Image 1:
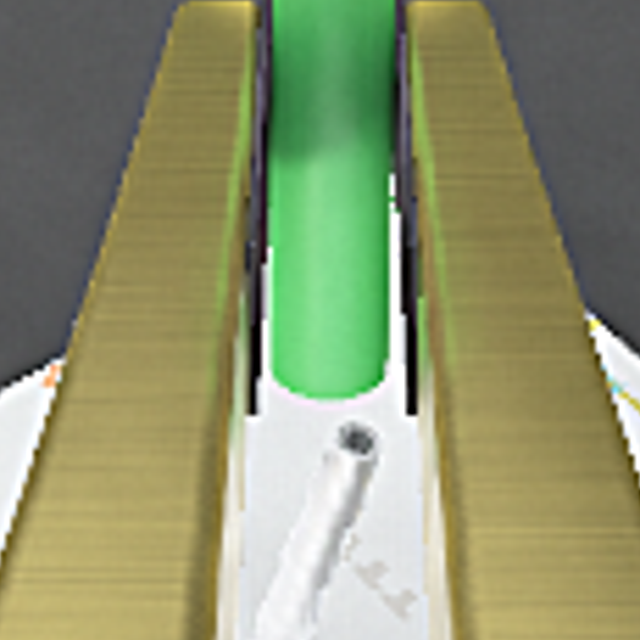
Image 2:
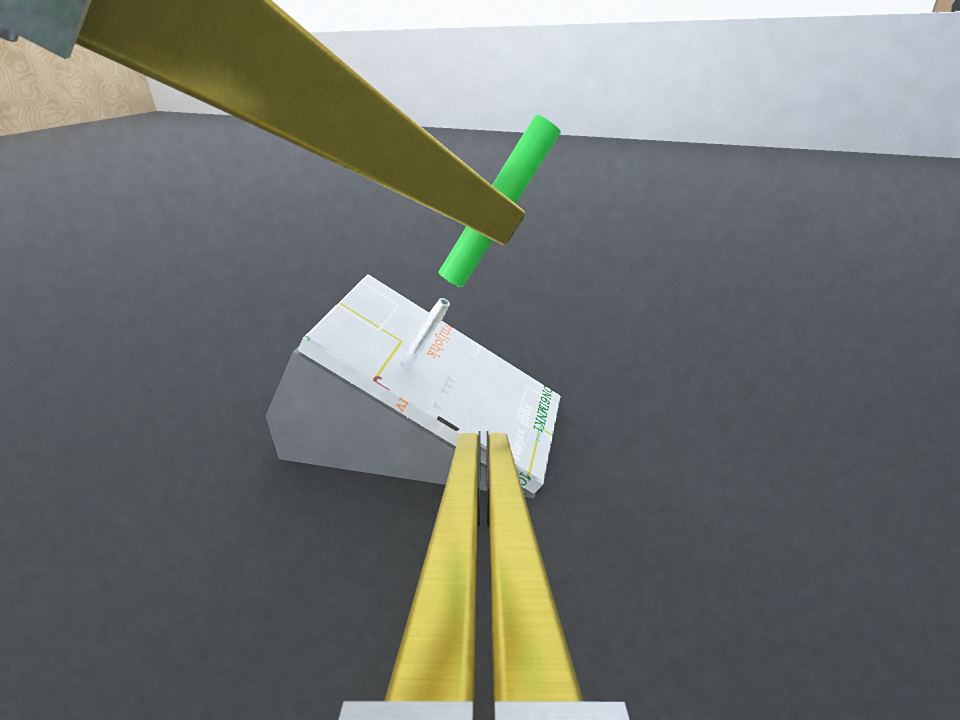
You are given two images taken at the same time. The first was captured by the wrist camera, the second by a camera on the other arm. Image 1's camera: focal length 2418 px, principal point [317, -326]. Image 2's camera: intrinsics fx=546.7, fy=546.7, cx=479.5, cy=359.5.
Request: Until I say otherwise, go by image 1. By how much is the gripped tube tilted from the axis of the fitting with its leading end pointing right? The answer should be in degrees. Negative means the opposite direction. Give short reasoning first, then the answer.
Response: Leading end at [328, 369]
20 mm back along its center line: [331, 126]
If it were straight, that would be at [404, 174]
The difference has a component of 86.4 px left
At about 13.97 px/mm, that's 86.4 / 13.97 = 6.2 mm
Its back end leans asin(6.2 / 20) = 18° that way, so its leading end points right
So: 18
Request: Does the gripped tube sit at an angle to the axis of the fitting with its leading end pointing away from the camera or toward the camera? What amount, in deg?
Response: toward, 10 degrees
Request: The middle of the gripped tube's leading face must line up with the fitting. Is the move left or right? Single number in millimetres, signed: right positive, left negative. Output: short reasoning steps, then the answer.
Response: Leading end at [328, 369], fitting at [358, 441]
Gap along the axis ≈ 5.7 mm
Pushed straight on, it lands at [308, 421]
Its miss has a component of 53.6 px left
Scale that way ≈ 13.23 px/mm
Offset = 53.6 / 13.23 = 4.1 mm
So: 4.1
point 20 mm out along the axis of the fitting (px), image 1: [434, 252]
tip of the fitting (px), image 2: [444, 302]
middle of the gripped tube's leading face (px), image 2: [450, 280]
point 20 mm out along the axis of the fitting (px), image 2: [475, 252]
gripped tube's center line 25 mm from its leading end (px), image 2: [494, 210]
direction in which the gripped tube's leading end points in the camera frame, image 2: [-0.54, 0.81, 0.24]
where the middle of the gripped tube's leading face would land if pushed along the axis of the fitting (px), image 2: [442, 293]
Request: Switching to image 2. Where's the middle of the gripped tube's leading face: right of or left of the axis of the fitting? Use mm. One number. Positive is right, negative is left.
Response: -2.0
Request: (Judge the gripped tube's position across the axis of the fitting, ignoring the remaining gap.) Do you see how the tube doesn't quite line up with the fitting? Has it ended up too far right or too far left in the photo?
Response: It's ended up too far left.
